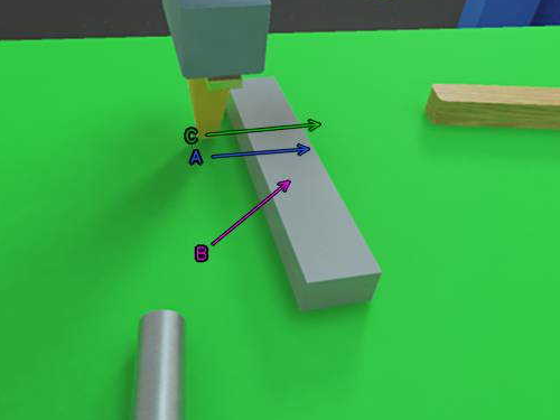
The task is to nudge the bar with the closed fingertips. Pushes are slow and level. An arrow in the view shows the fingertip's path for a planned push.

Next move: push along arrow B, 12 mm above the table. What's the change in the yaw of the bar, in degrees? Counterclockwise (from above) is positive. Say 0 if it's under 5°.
10
